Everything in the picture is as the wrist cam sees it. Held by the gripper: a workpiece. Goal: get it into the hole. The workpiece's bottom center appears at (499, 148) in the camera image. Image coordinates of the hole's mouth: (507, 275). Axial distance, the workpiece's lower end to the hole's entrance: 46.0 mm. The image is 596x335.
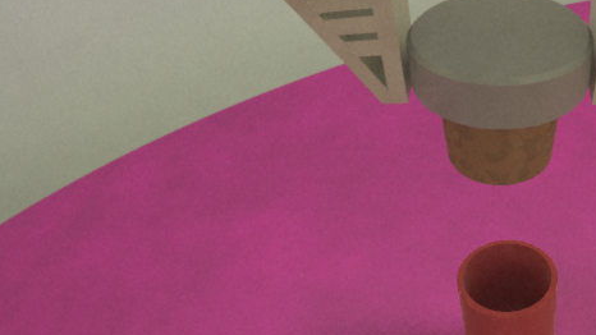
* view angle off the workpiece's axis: 48 deg
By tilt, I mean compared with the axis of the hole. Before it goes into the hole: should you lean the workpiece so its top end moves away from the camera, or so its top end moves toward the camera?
away
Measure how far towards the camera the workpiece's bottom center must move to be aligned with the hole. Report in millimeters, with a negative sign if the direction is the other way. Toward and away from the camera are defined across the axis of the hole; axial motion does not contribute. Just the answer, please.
0
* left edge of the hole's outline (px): (462, 278)
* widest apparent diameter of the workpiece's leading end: 104 px
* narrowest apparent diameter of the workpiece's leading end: 70 px
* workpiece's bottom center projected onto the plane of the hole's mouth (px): (507, 275)
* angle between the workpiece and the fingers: 0 deg
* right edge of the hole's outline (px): (551, 273)
